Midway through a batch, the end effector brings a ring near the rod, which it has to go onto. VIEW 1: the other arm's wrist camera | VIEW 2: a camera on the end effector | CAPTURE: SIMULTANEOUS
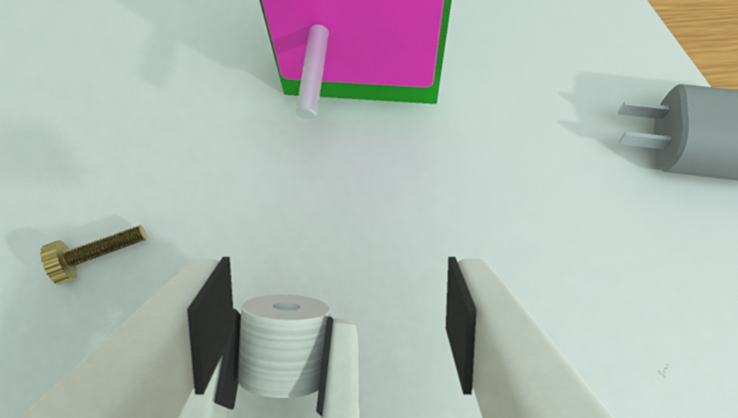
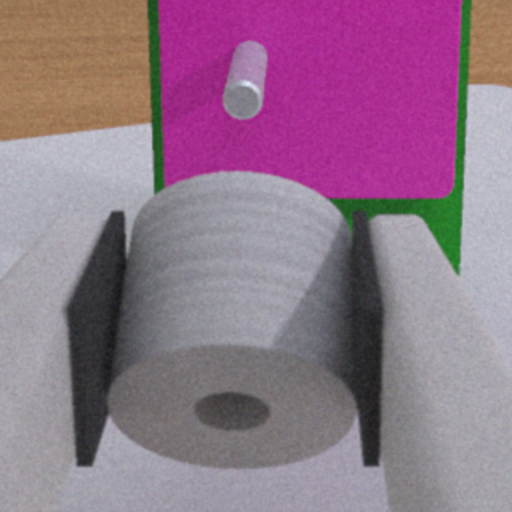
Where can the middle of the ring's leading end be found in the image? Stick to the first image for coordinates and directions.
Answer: (286, 306)
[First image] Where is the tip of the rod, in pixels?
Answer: (306, 114)
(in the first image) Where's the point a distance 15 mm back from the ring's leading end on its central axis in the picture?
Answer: (283, 361)
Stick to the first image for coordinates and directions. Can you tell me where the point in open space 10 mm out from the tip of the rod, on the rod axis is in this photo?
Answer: (301, 143)
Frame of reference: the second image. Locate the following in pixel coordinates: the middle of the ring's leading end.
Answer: (242, 241)
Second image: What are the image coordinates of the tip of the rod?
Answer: (242, 101)
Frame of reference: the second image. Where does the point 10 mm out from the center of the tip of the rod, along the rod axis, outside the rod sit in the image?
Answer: (239, 118)
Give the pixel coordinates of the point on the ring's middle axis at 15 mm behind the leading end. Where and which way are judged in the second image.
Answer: (234, 368)
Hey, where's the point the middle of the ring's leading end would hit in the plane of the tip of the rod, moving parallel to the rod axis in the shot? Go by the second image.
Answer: (259, 100)
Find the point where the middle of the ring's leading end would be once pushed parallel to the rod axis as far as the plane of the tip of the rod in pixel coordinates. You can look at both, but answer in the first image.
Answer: (314, 115)
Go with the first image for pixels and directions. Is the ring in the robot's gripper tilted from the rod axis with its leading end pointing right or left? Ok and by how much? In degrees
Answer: Left, 4.9 degrees
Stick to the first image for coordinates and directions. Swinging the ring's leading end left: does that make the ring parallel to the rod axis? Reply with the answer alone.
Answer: No
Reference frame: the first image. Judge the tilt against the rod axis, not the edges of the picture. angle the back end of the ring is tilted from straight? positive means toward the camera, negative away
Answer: -30.4°
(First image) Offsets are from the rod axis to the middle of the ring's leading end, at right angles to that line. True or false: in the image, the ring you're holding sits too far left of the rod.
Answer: False
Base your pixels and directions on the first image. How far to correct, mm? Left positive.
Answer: 2.5 mm
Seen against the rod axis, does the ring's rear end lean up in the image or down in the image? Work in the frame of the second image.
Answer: Down
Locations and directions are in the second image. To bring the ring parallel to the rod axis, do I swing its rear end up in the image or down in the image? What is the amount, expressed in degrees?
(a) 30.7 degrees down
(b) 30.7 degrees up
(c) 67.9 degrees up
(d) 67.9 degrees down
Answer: b
